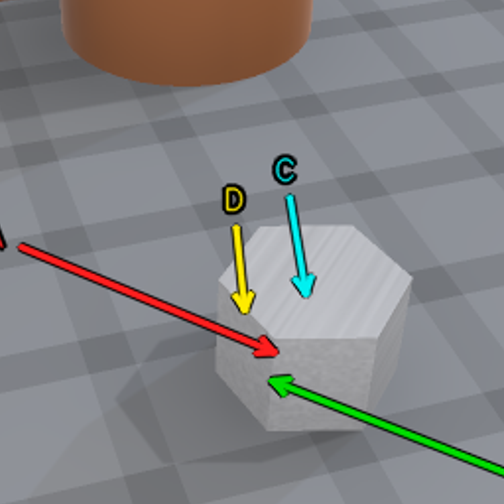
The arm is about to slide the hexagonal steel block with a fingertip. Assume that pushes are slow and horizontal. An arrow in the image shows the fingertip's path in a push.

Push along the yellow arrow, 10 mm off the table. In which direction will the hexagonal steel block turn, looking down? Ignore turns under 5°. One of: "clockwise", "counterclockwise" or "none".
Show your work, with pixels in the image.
The push goes from (236, 227) to (244, 310).
In the image, it goes mostly down.
The center of mass is at (310, 325). Projected to the push's height, it's at (309, 335).
The push's line passes left of the center of mass.
Pushing down, left of the center of mass, turns it counterclockwise.
Answer: counterclockwise
